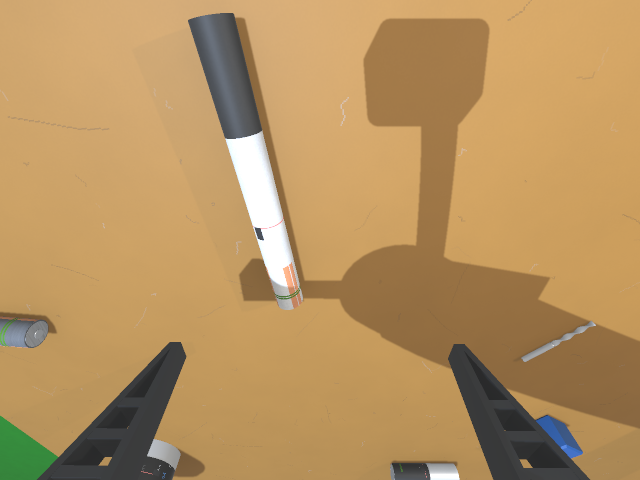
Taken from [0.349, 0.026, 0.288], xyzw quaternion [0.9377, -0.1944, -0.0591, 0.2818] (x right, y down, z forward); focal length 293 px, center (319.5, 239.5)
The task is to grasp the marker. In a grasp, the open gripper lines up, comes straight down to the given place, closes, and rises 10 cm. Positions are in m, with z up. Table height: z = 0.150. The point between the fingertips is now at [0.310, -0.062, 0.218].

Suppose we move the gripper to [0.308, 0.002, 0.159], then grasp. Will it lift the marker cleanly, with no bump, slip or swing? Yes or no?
Yes

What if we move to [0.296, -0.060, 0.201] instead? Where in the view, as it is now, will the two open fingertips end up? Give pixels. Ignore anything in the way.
[168, 320] and [403, 322]

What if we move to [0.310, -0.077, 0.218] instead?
[207, 370] and [457, 372]

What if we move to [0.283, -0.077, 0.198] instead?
[173, 345] and [384, 346]

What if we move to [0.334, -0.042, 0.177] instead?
[234, 229] and [463, 231]
